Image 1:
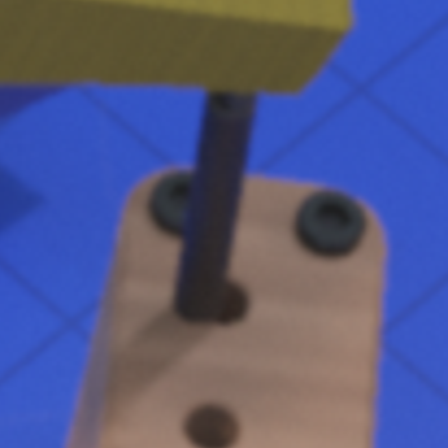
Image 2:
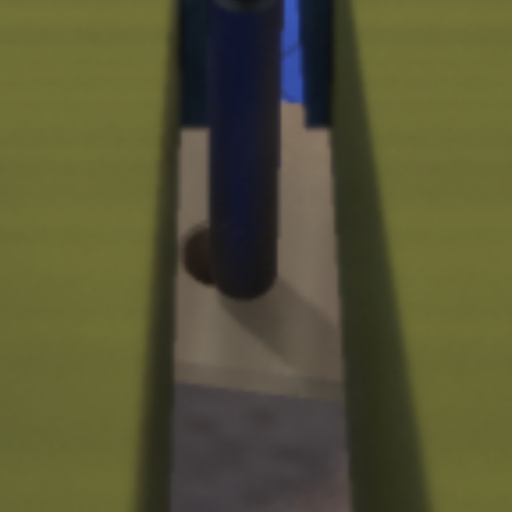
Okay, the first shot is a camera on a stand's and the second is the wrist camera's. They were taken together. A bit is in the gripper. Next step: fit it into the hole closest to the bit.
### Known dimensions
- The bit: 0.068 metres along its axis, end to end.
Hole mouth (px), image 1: (222, 300)
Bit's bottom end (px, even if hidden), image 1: (196, 306)
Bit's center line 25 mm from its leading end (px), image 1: (225, 135)
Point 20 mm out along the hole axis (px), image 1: (258, 170)
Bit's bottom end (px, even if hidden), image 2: (243, 274)
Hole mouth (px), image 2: (218, 253)
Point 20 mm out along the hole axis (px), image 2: (226, 58)
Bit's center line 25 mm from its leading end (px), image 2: (245, 39)
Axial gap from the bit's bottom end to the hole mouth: 1.2 mm
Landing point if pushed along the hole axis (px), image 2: (242, 285)
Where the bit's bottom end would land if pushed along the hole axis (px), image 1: (194, 314)
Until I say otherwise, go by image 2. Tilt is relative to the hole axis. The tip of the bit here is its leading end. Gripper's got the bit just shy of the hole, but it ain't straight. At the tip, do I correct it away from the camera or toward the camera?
Toward
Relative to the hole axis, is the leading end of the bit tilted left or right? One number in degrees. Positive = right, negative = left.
1.4
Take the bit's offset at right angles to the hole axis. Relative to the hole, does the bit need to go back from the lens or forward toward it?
Back from the lens, 2.5 mm.
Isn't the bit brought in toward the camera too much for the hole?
Yes
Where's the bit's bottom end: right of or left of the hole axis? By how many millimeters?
Right, 1.7 mm
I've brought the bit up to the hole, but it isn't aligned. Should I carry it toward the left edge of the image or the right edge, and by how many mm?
The left edge, 1.7 mm
